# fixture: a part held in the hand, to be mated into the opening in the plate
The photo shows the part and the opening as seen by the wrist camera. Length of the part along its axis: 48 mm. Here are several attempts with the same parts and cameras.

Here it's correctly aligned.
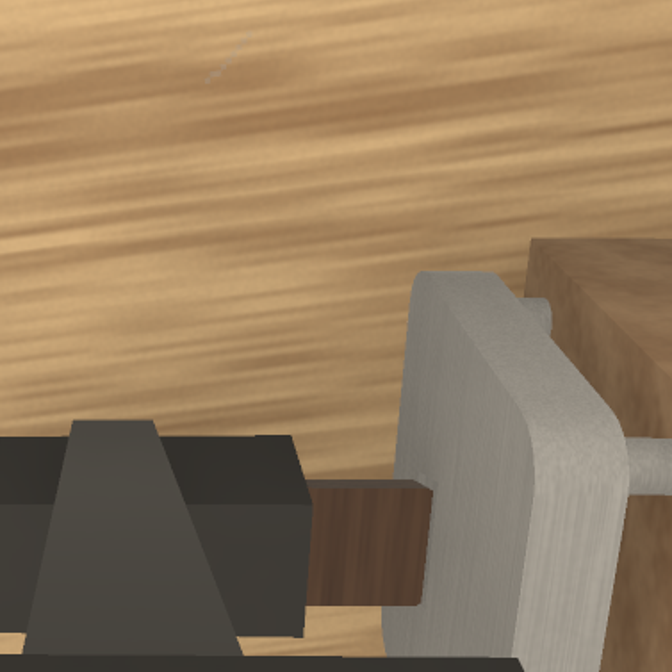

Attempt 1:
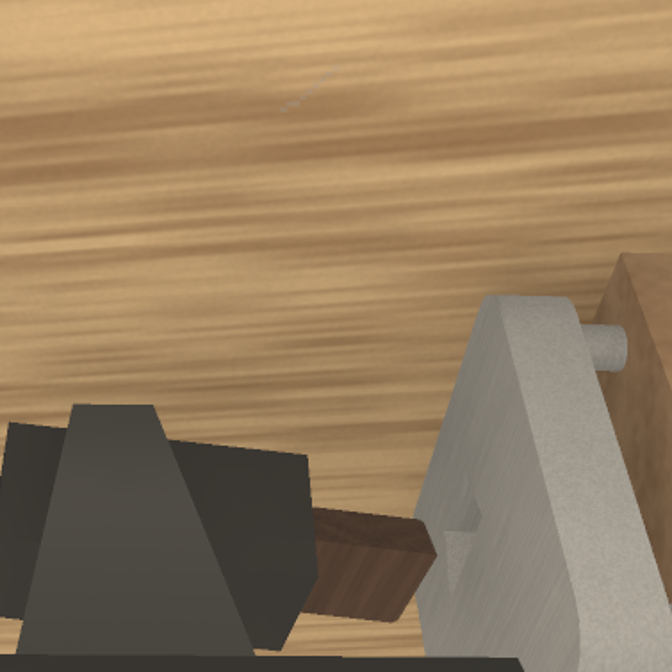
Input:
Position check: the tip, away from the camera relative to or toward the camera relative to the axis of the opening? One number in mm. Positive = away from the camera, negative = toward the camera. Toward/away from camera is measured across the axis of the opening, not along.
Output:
-1.1
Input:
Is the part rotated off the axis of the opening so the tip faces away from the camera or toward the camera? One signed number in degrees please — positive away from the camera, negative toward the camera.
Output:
+6
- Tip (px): (413,567)
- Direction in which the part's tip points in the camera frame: [0.99, 0.13, 0.06]
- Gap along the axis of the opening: 5.7 mm

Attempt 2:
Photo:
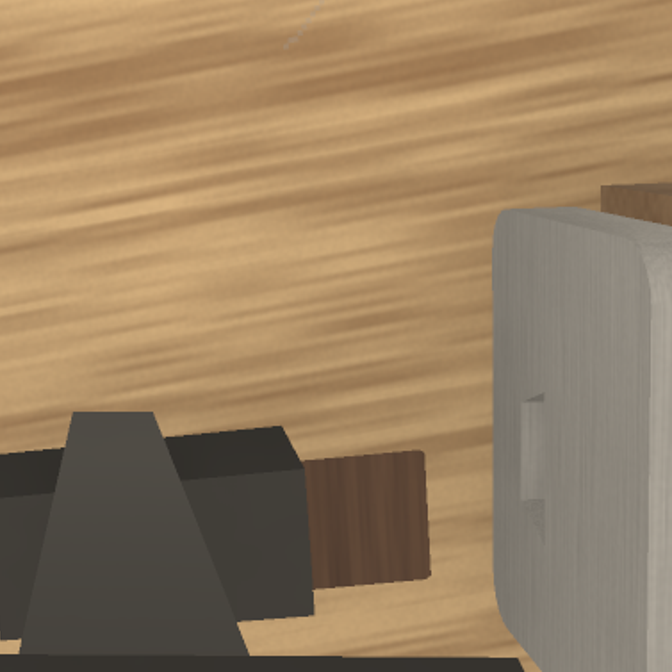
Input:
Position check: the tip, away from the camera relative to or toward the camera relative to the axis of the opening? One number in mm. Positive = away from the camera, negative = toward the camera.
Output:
-0.6
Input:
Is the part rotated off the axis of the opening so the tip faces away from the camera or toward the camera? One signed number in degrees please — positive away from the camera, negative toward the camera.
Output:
-1
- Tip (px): (421,505)
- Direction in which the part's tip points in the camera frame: [1.00, -0.09, -0.01]
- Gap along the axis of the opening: 13.2 mm

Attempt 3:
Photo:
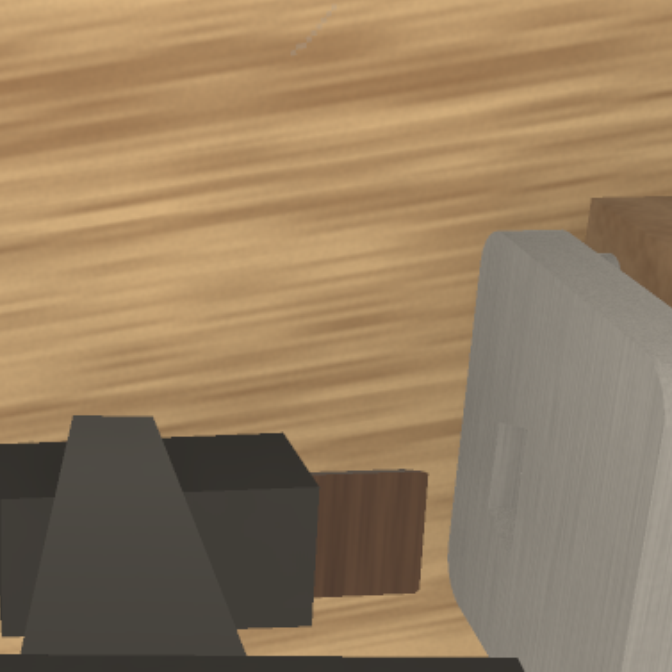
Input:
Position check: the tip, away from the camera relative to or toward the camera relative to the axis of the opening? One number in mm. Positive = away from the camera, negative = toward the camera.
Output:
-2.2
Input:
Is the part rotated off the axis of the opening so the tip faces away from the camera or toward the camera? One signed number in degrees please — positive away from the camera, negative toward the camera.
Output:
+1
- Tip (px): (415,521)
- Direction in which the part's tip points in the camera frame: [1.00, -0.02, 0.10]
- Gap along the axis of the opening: 12.1 mm

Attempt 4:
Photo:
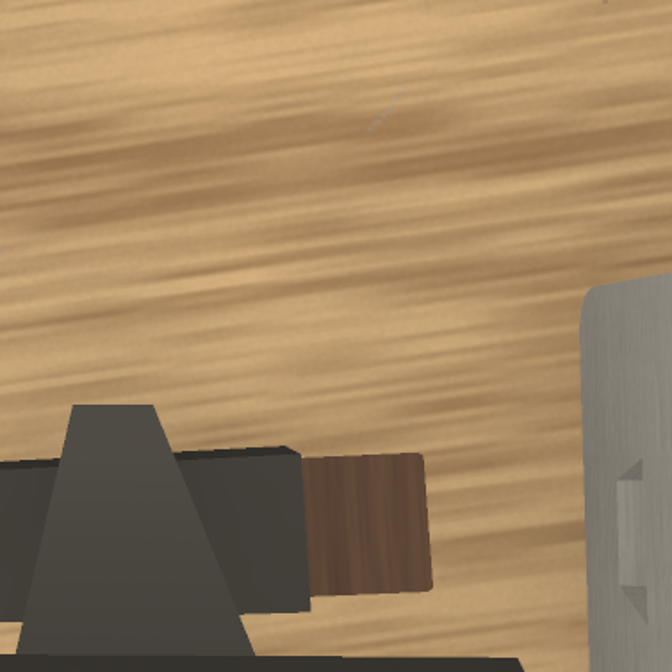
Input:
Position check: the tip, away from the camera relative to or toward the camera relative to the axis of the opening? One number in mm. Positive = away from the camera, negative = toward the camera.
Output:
+2.6
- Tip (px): (422,518)
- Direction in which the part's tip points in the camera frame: [1.00, -0.05, -0.04]
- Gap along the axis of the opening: 21.8 mm

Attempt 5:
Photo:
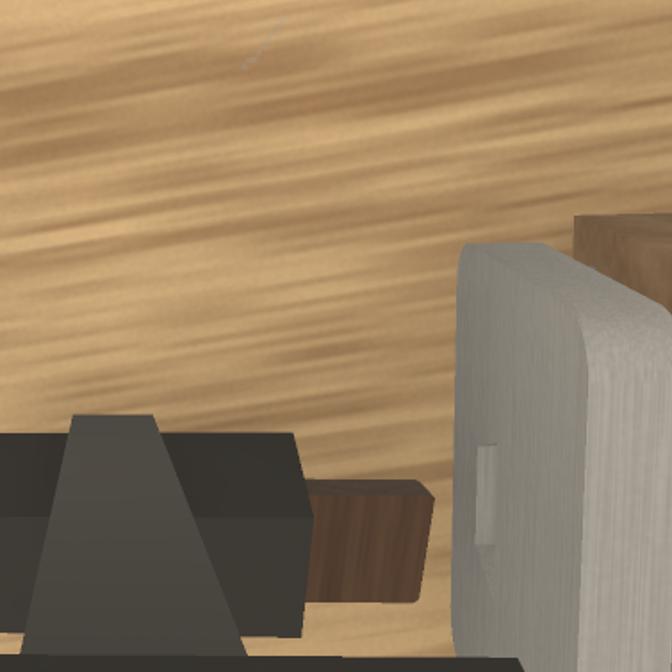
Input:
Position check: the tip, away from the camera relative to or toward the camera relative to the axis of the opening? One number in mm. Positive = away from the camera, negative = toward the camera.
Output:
+4.4
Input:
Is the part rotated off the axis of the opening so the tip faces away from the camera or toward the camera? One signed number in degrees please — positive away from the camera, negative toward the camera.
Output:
+3
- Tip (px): (421,533)
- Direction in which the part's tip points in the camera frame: [1.00, 0.00, 0.00]
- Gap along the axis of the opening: 6.3 mm

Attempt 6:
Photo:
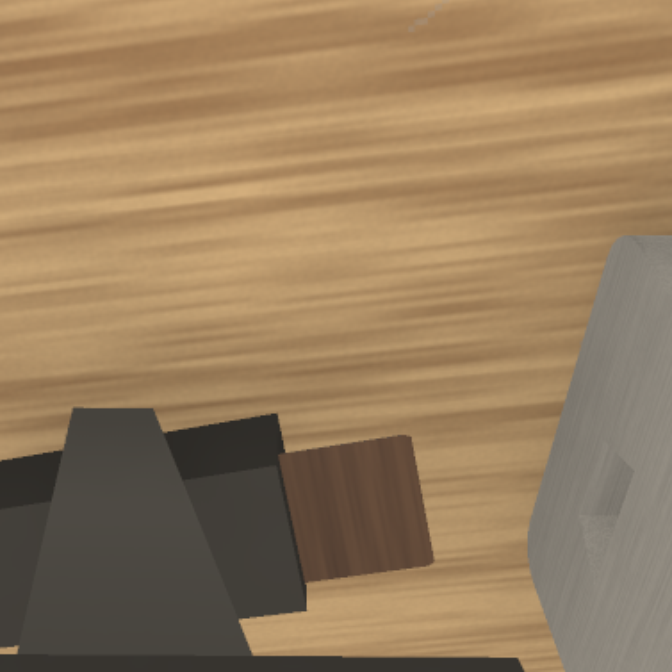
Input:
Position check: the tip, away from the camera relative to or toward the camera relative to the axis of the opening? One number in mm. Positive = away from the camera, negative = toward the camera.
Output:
-1.1
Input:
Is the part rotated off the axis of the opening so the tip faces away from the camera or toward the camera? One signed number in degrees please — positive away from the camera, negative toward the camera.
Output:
-13
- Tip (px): (420,488)
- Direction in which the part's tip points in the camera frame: [0.96, -0.19, -0.20]
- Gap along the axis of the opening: 19.9 mm

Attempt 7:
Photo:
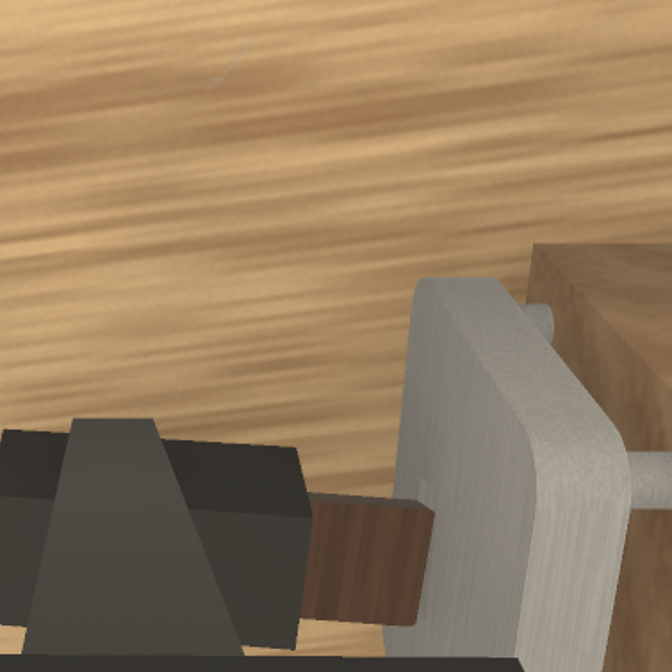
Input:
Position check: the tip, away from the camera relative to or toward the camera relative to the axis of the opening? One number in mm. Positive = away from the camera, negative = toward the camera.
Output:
-0.4
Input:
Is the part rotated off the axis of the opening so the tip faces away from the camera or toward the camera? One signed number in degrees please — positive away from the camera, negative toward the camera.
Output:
0
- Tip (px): (420,554)
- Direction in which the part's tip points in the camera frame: [1.00, 0.07, -0.02]
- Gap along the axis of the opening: 0.5 mm
